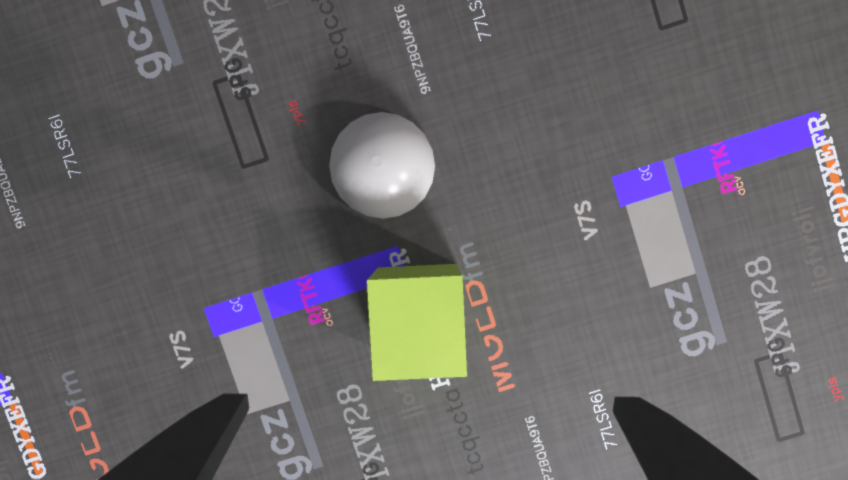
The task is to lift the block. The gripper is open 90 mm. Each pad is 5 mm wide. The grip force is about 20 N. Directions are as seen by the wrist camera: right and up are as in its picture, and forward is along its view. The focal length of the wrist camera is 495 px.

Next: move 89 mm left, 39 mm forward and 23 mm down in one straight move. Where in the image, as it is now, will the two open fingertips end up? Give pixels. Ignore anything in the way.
(18, 432) and (293, 435)

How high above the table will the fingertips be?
55 mm

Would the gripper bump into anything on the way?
No.
